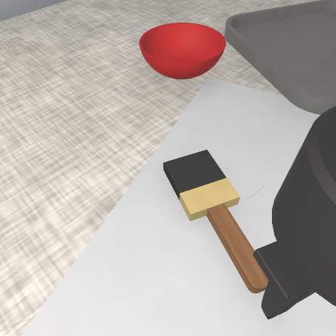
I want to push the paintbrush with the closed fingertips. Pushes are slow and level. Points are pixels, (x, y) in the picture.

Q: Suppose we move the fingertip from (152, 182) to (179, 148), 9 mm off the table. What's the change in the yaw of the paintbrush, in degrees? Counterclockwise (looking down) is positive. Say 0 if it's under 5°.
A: -16
